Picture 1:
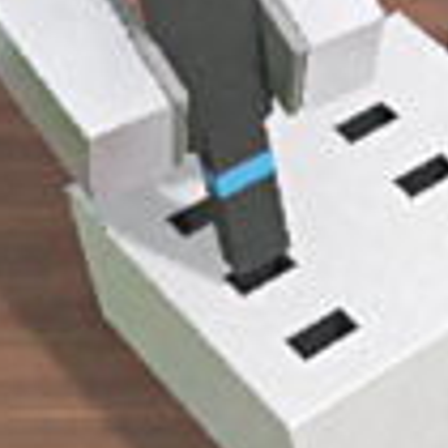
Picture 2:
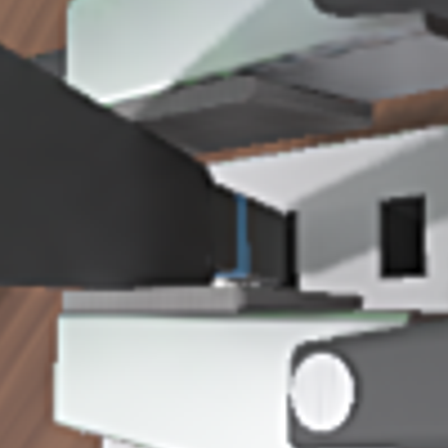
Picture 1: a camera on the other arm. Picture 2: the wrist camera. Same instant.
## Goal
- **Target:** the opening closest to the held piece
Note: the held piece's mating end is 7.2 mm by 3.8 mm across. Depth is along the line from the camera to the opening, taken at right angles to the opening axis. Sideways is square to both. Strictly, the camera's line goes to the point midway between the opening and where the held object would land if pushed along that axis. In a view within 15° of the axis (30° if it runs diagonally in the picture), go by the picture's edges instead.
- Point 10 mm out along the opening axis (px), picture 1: (247, 210)
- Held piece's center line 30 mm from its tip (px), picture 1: (210, 42)
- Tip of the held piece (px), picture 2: (266, 249)
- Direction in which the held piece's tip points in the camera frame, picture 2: [0.48, -0.06, 0.88]
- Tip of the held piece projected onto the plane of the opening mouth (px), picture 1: (261, 271)
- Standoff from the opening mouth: 3 mm
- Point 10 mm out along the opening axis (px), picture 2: (236, 239)
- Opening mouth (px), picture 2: (277, 251)
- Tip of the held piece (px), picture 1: (257, 255)
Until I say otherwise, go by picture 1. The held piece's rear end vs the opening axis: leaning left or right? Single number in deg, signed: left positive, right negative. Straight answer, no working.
0
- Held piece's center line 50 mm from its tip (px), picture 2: (20, 171)
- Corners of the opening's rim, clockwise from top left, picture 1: (222, 277), (278, 245), (299, 265), (242, 298)
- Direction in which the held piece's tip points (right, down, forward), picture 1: [0.06, 0.80, 0.59]
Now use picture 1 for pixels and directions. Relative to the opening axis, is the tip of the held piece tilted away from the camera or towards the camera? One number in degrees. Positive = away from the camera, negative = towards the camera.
-6
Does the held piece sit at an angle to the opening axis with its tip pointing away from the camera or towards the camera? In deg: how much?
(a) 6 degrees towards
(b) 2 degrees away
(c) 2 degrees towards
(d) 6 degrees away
a
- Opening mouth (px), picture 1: (260, 271)
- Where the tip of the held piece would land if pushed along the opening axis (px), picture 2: (277, 252)
